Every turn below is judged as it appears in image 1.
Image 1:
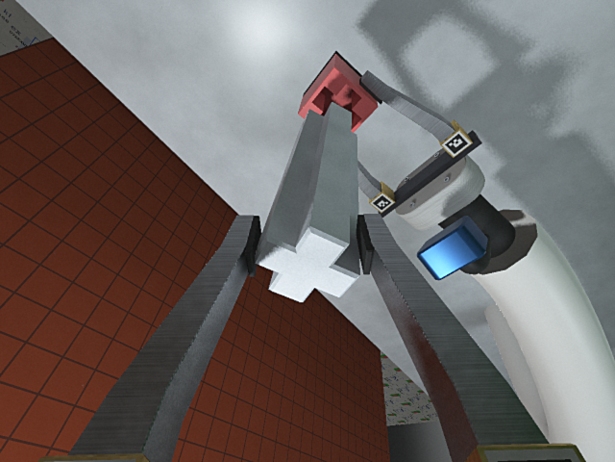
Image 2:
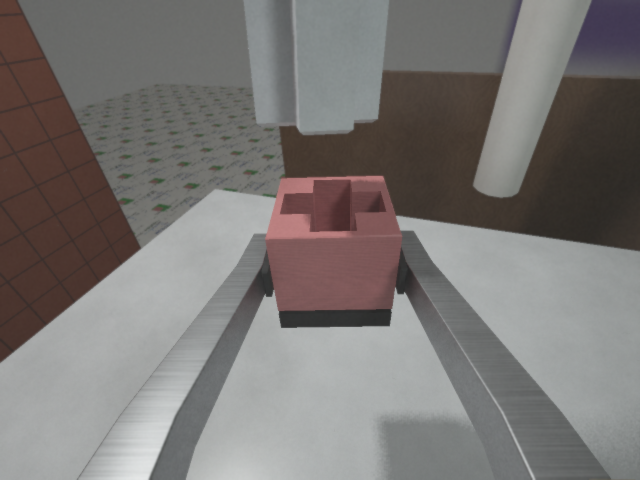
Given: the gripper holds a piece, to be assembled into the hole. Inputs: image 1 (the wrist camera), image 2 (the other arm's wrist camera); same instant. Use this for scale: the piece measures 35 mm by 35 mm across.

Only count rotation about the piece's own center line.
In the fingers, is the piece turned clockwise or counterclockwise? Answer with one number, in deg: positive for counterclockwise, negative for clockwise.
-26.5

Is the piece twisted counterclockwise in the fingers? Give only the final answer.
no
